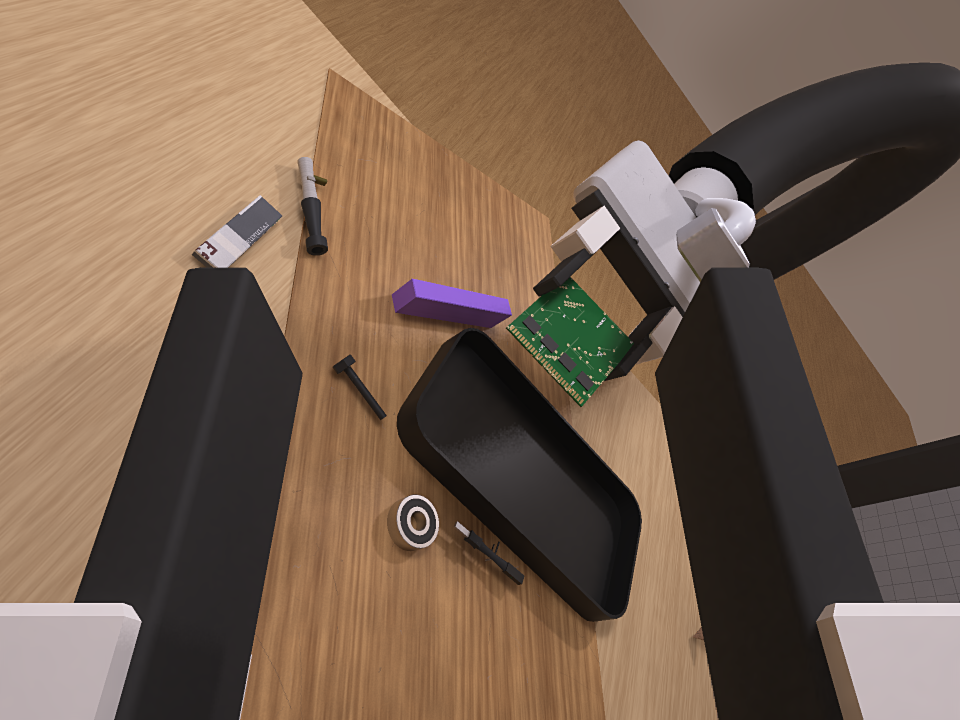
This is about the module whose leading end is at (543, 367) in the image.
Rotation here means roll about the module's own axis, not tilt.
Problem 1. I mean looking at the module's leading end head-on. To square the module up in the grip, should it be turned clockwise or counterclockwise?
Clockwise
